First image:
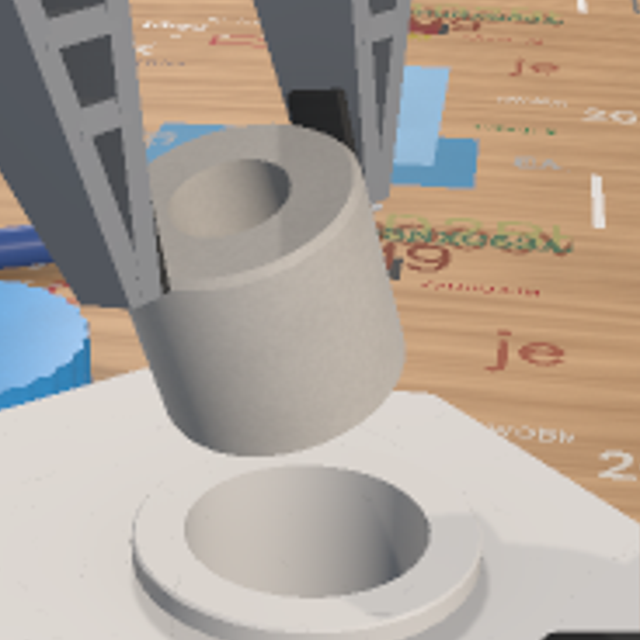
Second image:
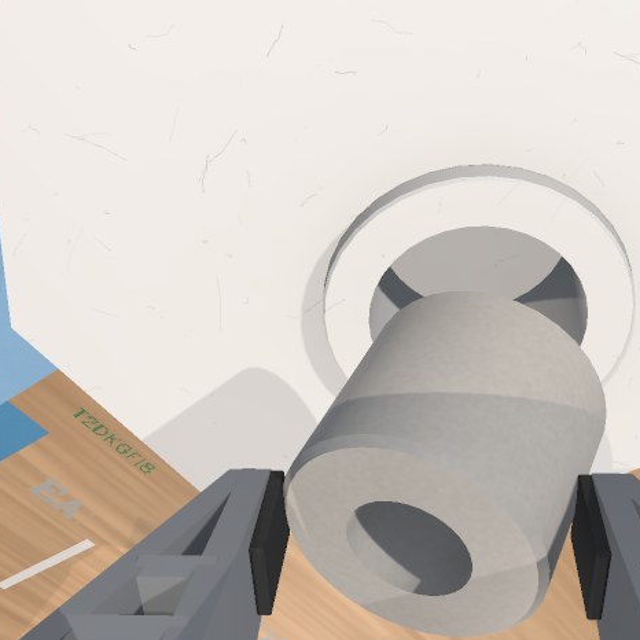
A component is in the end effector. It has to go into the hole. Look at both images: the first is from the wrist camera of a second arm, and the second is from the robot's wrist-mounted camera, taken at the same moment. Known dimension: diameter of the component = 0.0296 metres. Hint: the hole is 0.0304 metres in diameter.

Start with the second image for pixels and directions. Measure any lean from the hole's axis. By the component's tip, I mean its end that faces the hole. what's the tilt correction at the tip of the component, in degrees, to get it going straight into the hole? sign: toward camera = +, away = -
+3°
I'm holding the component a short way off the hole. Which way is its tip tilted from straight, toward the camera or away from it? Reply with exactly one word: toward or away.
away
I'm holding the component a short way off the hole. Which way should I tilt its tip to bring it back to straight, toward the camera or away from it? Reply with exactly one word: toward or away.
toward
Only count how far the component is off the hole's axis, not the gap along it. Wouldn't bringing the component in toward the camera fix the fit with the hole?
No
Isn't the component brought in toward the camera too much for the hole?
Yes
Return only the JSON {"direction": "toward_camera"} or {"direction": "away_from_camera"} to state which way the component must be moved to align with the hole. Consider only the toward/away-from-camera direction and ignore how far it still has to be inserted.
{"direction": "away_from_camera"}
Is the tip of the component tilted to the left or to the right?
The tip is tilted to the right.
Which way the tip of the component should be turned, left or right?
It should be turned to the left.
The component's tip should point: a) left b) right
a
